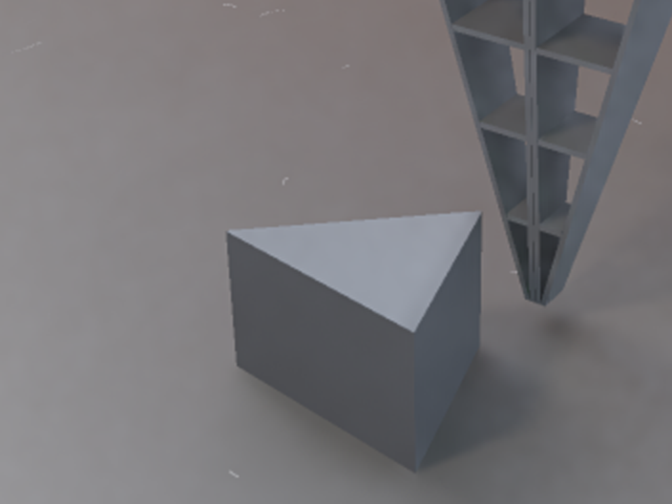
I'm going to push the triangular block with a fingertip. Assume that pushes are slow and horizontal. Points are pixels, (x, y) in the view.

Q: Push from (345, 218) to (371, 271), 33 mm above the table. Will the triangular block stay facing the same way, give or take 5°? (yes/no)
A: yes
